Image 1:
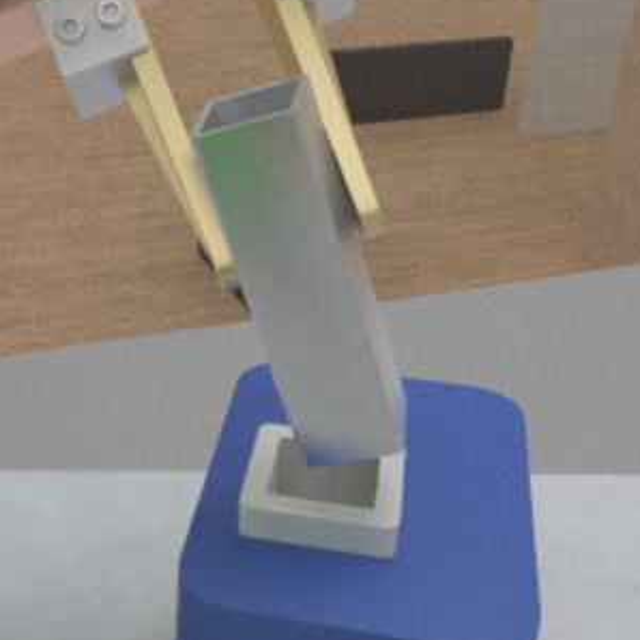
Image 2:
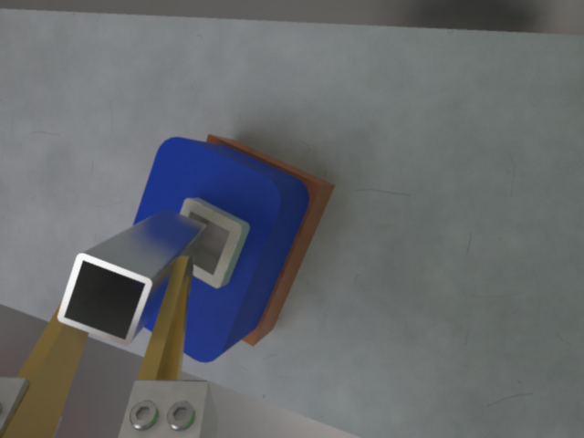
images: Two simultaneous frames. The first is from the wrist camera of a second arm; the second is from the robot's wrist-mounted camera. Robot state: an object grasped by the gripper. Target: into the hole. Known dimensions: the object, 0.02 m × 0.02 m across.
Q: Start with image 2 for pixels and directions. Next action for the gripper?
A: Swing the object's rear end 10° up in the image and 18° farther from the camera, pivoting on its tip. Shift the object 4 mm down in the image and 3 mm closer to the camera. Then slide it straight in.

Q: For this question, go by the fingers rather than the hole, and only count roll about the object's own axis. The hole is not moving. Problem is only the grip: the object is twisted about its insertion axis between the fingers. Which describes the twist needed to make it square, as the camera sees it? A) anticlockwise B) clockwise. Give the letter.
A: A

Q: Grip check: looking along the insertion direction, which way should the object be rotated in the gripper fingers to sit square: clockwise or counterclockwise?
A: Counterclockwise
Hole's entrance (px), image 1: [325, 471]
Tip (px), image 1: [356, 433]
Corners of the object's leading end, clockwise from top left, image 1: [313, 414], [407, 397], [403, 453], [303, 469]
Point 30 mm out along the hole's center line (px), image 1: [339, 346]
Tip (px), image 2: [178, 237]
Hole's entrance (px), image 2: [201, 243]
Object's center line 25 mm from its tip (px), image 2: [160, 253]
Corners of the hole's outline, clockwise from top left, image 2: [190, 210], [230, 231], [213, 275], [175, 253]
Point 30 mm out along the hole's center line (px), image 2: [159, 252]
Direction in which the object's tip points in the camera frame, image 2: [0.00, -0.18, 0.98]
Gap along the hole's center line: 11 mm
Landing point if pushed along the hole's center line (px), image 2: [193, 234]
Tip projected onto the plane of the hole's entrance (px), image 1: [350, 479]

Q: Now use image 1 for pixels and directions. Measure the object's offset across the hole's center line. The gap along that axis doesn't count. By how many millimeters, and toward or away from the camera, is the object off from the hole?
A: 2 mm toward the camera.

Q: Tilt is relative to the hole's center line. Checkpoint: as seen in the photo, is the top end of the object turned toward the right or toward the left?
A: left

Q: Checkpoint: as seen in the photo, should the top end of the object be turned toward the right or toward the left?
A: right
